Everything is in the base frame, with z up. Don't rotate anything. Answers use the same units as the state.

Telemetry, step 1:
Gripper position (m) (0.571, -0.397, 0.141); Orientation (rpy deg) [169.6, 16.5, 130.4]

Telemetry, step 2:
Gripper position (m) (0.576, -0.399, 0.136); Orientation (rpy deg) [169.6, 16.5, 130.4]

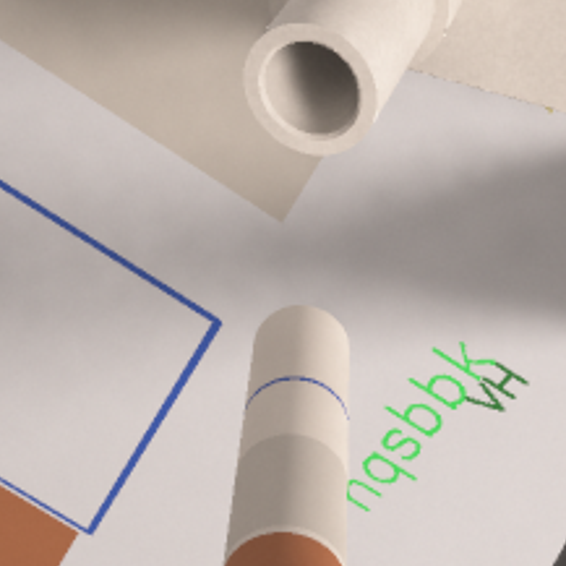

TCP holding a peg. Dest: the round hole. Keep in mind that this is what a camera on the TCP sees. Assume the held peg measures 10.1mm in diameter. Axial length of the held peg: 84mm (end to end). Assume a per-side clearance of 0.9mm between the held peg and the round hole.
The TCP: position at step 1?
(0.571, -0.397, 0.141)

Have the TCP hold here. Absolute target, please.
(0.576, -0.399, 0.136)

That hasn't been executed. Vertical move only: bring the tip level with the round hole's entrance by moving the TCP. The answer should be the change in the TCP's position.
(0.000, 0.000, -0.036)
